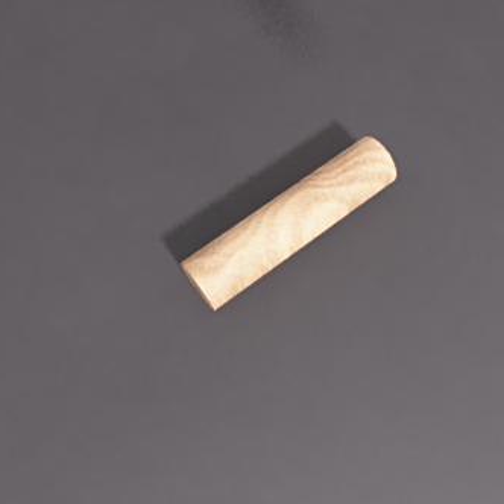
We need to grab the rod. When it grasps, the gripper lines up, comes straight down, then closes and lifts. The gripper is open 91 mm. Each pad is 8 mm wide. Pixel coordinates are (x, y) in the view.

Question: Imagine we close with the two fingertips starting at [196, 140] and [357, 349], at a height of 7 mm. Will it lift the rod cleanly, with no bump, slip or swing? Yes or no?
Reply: Yes
